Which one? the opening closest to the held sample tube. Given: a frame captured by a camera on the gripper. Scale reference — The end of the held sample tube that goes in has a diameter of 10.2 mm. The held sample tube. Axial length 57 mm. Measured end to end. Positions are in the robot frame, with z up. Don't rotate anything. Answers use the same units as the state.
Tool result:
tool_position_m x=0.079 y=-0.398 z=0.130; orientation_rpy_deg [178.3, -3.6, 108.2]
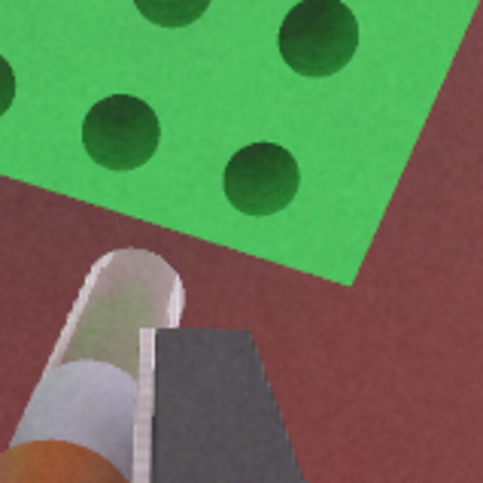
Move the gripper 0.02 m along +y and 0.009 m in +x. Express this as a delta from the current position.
x=0.009 y=0.020 z=0.000
